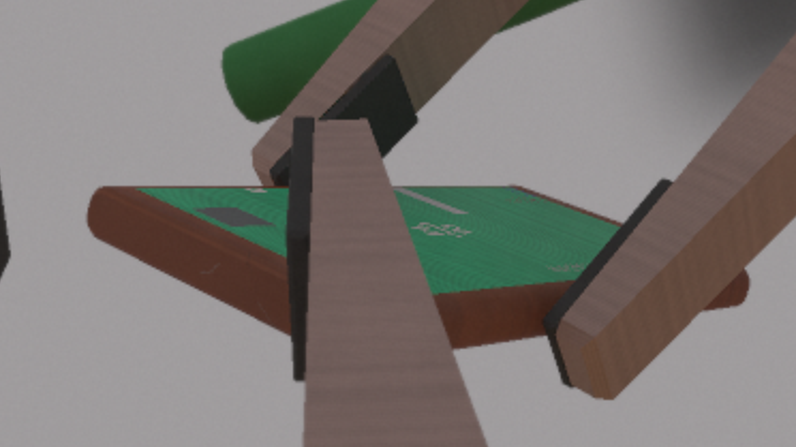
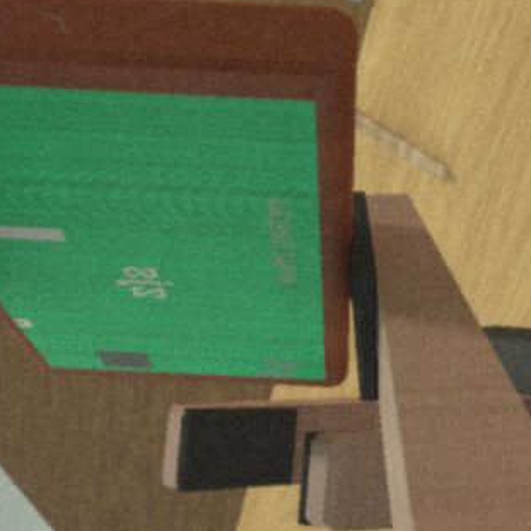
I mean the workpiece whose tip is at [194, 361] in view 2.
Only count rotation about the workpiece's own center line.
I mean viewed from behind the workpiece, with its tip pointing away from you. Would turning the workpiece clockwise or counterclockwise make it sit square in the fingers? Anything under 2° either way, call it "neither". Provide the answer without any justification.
Counterclockwise
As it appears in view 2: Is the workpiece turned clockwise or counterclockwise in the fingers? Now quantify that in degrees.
Clockwise, 5°
